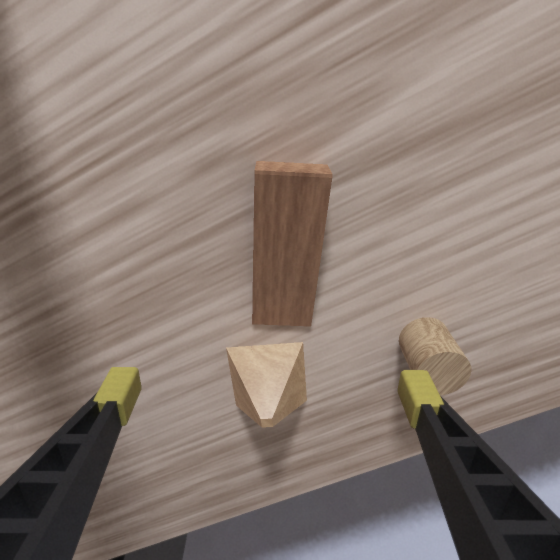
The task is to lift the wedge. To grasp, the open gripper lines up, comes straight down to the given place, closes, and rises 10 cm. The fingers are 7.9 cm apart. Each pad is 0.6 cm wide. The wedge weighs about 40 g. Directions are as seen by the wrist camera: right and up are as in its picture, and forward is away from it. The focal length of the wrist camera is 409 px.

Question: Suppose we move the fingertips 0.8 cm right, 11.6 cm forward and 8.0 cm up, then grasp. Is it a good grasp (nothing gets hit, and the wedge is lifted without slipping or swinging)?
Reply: Yes

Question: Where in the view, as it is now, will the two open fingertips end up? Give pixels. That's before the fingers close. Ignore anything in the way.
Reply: (220, 195) and (354, 197)

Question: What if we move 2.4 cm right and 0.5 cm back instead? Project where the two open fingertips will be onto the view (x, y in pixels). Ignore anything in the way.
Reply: (217, 382) and (485, 385)

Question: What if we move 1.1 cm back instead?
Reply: (127, 387) and (409, 390)

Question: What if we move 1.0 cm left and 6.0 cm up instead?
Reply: (106, 182) and (365, 187)

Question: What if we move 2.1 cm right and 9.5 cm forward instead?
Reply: (240, 335) and (386, 337)
